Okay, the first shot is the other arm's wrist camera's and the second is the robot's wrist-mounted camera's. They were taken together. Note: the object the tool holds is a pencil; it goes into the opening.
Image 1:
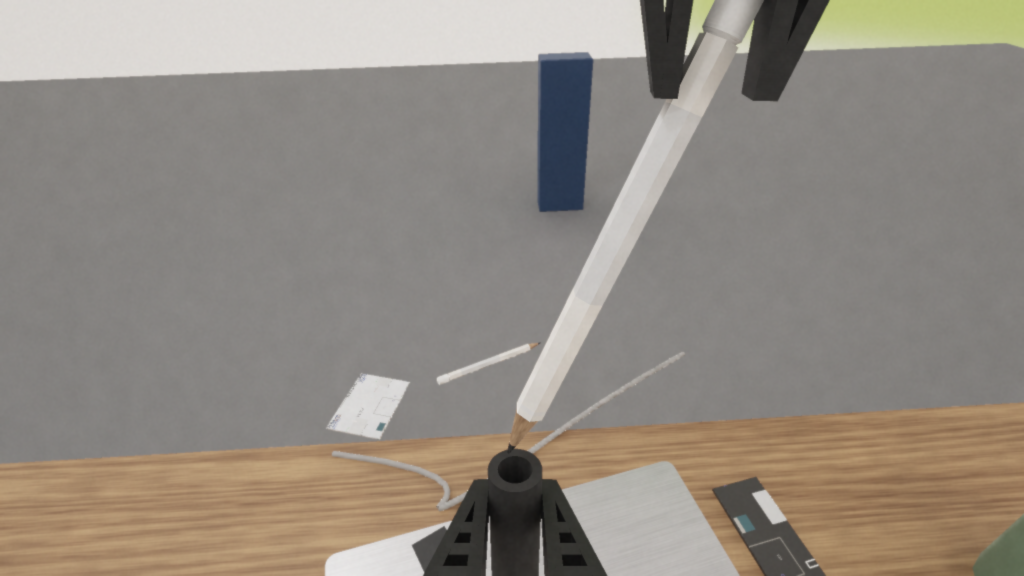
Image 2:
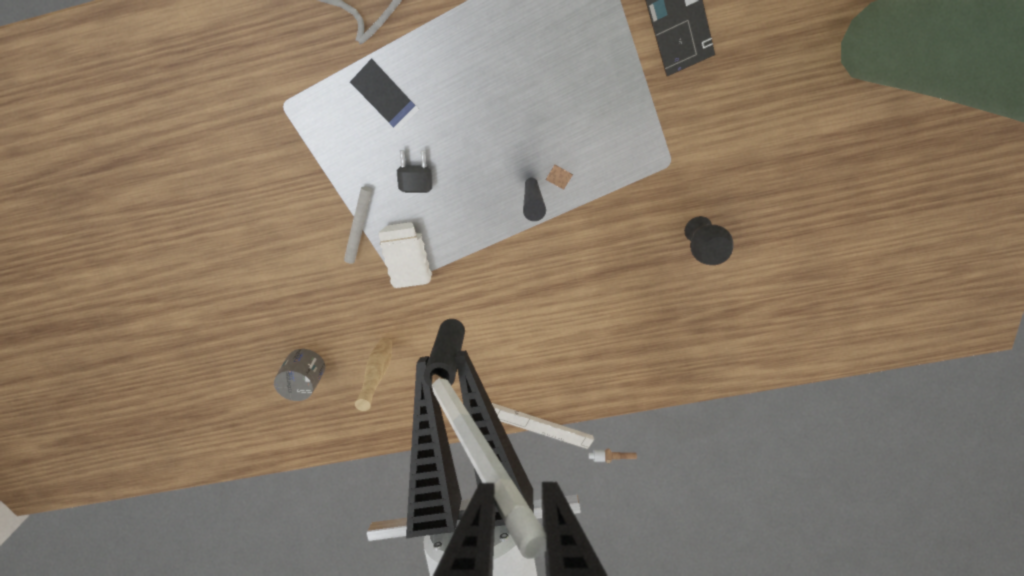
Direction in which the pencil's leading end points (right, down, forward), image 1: [-0.37, 0.84, 0.40]
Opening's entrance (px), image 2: (439, 376)
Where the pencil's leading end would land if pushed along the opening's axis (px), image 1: (508, 460)
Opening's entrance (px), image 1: (515, 469)
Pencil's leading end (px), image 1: (508, 452)
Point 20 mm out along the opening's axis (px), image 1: (515, 414)
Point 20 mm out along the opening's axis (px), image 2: (433, 398)
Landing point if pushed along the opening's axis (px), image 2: (434, 371)

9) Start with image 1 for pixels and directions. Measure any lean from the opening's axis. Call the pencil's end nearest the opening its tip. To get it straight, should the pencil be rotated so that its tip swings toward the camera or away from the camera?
Away from the camera

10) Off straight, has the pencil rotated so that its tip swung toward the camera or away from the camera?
Toward the camera
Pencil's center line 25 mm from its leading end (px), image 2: (445, 395)
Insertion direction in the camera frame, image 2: [0.00, -0.33, 0.94]
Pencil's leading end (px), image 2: (433, 374)

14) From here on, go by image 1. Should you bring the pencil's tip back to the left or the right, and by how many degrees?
The right, 22°

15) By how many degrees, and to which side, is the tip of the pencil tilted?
22° to the left

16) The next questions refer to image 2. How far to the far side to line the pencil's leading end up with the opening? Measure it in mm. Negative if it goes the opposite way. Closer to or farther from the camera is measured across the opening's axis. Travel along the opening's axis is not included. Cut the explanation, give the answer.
2

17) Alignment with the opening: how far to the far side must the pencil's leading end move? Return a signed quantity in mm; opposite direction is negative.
2
